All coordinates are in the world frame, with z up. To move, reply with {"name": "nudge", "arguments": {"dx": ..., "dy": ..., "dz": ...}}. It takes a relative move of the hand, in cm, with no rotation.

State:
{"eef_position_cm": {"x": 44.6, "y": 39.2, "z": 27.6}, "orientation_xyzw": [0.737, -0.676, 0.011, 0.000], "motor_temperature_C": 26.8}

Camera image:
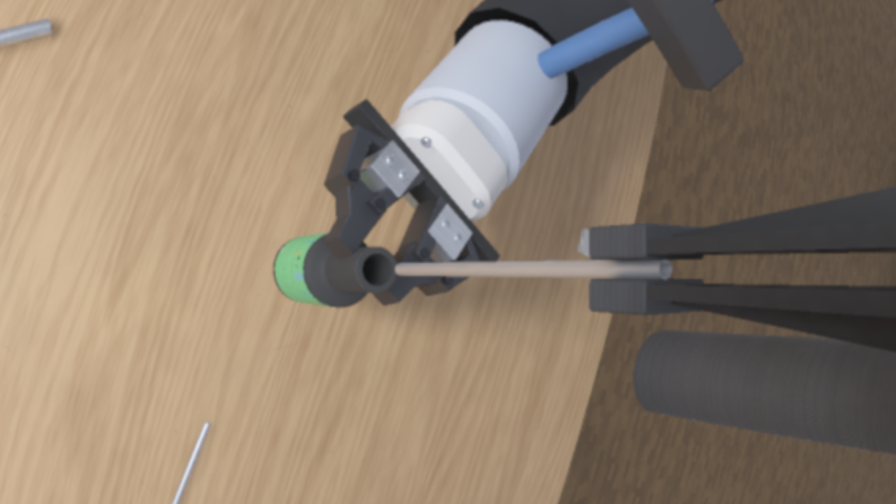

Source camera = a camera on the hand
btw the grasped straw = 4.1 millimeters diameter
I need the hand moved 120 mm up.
{"name": "nudge", "arguments": {"dx": 0.0, "dy": 0.0, "dz": 12.0}}
